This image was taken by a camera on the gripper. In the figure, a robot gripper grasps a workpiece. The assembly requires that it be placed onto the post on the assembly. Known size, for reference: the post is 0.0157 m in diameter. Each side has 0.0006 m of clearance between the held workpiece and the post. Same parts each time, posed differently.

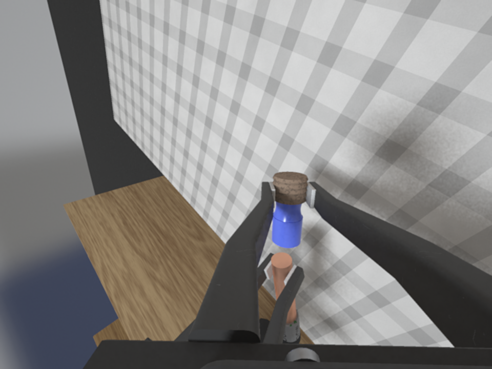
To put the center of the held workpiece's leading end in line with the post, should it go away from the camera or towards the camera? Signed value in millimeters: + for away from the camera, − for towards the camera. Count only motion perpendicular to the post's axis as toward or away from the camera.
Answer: +3
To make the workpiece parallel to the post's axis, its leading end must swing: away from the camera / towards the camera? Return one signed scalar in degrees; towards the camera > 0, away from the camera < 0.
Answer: -7
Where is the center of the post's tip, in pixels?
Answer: (281, 259)
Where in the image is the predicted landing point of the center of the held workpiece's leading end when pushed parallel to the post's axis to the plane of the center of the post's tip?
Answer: (288, 262)
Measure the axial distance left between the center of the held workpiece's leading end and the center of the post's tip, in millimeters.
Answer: 22 mm

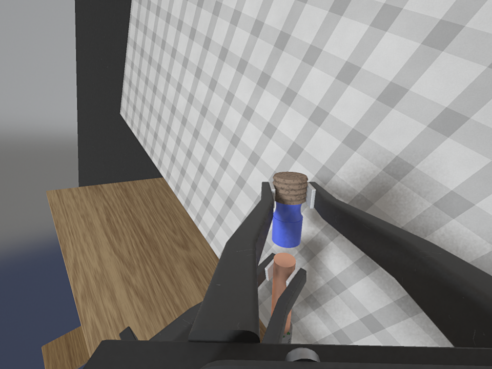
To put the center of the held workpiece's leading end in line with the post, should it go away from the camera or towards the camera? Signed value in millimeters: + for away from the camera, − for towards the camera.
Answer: 0
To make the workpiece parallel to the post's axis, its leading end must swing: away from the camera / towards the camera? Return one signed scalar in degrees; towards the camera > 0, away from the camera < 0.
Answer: 0
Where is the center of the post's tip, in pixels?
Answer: (284, 259)
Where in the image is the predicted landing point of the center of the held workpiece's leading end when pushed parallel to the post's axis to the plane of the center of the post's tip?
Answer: (284, 259)
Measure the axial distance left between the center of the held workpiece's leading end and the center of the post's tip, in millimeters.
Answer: 17 mm

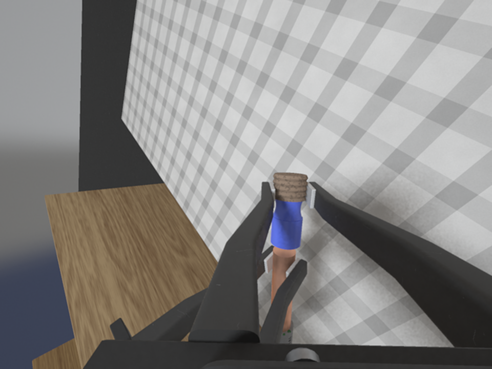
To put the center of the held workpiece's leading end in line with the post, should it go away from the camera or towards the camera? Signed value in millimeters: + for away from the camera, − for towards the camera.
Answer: +3
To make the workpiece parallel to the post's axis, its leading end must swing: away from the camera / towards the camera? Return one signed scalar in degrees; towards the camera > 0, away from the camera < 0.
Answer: -6
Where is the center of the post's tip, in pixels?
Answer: (284, 250)
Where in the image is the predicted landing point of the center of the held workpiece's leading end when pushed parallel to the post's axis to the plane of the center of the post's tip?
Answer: (284, 253)
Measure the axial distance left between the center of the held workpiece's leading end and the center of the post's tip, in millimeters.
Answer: 8 mm

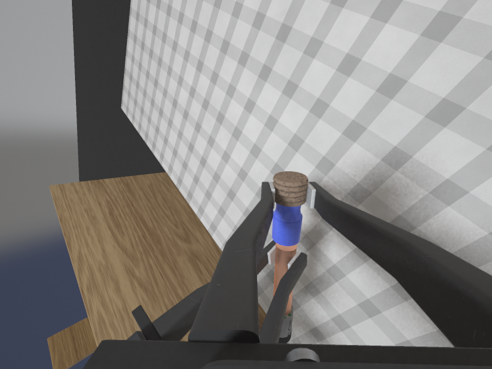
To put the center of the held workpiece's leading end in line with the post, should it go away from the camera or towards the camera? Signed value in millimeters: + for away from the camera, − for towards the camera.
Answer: +6
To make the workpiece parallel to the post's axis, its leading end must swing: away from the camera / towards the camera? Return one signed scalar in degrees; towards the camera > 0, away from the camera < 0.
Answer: +4
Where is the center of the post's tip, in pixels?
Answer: (286, 244)
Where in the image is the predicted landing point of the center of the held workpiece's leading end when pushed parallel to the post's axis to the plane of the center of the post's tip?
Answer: (284, 249)
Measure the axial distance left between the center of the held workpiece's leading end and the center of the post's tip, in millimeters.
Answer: 10 mm

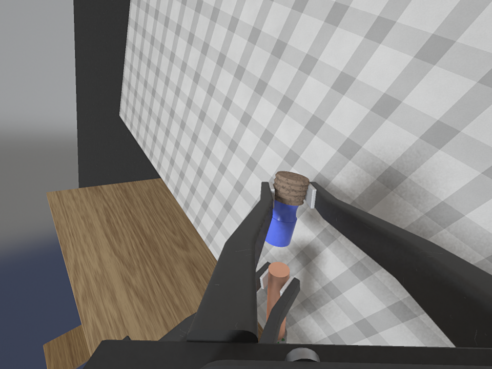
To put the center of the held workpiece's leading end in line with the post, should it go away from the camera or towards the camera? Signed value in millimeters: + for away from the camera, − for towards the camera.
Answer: +1
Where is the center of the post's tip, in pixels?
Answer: (279, 269)
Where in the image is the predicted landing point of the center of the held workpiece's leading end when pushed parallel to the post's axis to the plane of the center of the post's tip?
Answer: (274, 269)
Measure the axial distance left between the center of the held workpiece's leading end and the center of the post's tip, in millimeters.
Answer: 27 mm

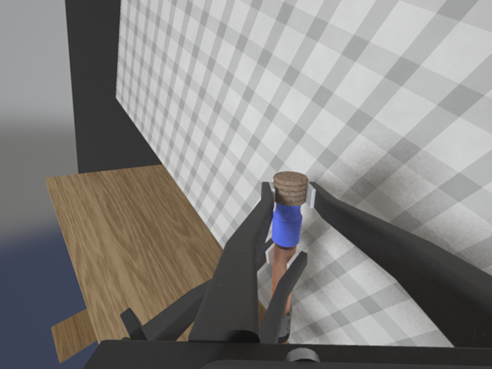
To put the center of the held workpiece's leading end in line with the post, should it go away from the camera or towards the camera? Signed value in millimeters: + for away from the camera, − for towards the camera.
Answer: 0
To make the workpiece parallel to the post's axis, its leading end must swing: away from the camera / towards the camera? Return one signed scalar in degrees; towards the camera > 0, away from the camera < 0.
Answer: 0
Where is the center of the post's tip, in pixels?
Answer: (285, 242)
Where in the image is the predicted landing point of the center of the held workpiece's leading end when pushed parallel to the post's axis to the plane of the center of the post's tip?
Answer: (285, 242)
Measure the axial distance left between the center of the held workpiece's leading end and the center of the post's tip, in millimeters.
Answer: 4 mm

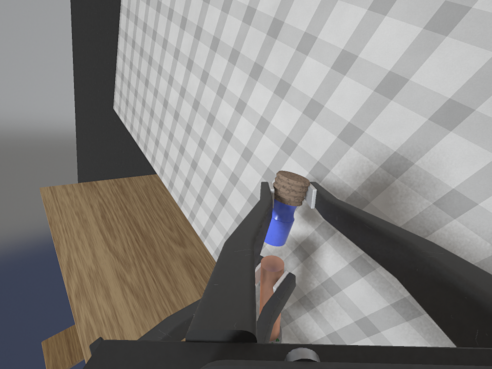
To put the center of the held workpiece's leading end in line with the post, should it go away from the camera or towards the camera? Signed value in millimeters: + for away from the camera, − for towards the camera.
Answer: -10
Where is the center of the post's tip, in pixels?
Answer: (272, 263)
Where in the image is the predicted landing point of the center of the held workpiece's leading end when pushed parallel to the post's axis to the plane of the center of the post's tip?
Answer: (271, 252)
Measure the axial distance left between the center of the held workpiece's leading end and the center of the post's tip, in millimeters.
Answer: 13 mm

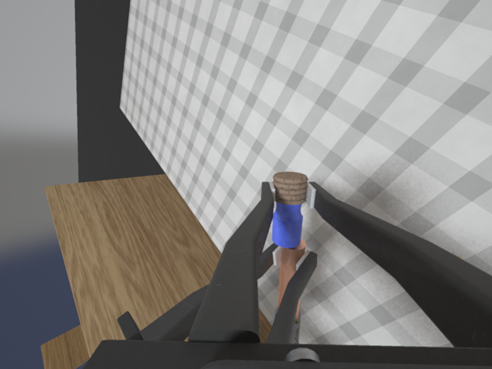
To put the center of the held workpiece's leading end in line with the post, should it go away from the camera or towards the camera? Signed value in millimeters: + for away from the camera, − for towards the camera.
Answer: -2
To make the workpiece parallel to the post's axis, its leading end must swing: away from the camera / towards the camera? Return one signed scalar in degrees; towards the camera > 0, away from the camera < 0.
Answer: 0
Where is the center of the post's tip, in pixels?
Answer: (293, 242)
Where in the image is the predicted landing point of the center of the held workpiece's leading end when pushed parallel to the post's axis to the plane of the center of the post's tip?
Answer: (286, 239)
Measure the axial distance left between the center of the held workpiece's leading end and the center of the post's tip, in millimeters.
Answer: 0 mm
